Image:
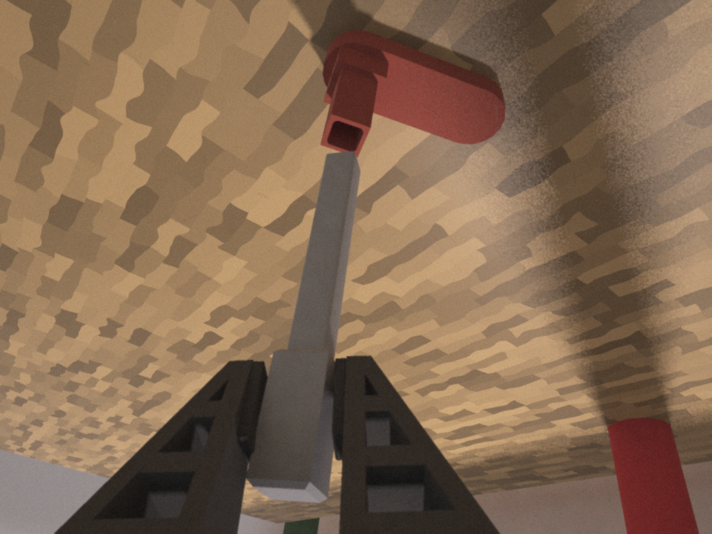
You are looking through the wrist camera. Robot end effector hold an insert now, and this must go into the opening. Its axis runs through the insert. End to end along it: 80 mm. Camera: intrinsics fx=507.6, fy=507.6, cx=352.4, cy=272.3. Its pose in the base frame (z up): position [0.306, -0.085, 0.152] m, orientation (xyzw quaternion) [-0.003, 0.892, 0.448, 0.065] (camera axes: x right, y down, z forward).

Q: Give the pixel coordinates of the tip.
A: (343, 163)
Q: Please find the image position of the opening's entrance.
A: (344, 136)
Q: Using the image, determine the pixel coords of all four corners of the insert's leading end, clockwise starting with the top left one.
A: (325, 153), (354, 150), (361, 173), (332, 176)
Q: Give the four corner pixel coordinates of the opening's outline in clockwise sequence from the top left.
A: (334, 119), (365, 129), (354, 153), (325, 143)
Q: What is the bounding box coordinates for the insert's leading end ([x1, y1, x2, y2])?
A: [325, 150, 361, 176]
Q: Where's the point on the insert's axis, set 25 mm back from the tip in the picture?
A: (330, 238)
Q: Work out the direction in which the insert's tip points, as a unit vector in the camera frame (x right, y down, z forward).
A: [0.11, -0.81, 0.58]
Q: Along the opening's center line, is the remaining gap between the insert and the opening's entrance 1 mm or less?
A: No
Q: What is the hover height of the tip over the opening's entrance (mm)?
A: 14.7
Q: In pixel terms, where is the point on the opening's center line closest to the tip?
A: (337, 172)
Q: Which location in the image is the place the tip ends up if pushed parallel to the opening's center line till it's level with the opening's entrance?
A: (350, 127)
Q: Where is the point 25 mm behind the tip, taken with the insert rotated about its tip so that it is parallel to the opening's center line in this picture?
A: (329, 237)
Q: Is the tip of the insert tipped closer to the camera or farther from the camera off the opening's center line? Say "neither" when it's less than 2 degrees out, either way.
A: neither
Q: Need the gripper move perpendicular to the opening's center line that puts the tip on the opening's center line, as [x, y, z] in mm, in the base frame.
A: [1.7, 3.0, 0.0]
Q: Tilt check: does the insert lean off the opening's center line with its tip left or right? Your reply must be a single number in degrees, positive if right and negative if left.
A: -0.8
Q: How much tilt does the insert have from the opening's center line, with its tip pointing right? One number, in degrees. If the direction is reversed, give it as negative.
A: -0.8
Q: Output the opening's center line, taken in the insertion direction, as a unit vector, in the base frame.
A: [0.00, 0.00, -1.00]
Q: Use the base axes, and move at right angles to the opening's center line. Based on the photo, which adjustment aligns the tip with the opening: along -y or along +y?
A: +y
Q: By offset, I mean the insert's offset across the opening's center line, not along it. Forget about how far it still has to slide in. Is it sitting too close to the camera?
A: Yes
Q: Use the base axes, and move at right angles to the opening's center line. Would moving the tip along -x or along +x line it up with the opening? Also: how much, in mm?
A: 1.7 mm +x
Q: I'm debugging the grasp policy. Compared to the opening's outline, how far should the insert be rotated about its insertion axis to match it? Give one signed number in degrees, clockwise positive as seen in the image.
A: 30.9°
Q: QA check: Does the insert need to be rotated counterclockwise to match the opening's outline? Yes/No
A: No
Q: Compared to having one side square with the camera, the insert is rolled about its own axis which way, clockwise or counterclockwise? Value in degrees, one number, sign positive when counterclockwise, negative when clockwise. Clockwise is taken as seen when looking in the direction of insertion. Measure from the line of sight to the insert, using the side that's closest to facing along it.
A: 20.9
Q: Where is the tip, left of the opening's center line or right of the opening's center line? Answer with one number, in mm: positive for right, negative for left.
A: 1.0
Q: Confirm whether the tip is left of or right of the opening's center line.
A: Right
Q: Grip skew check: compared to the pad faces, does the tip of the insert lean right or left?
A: Right
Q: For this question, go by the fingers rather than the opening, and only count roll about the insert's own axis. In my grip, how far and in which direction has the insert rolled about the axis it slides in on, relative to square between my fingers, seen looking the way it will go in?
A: 9.5° counterclockwise
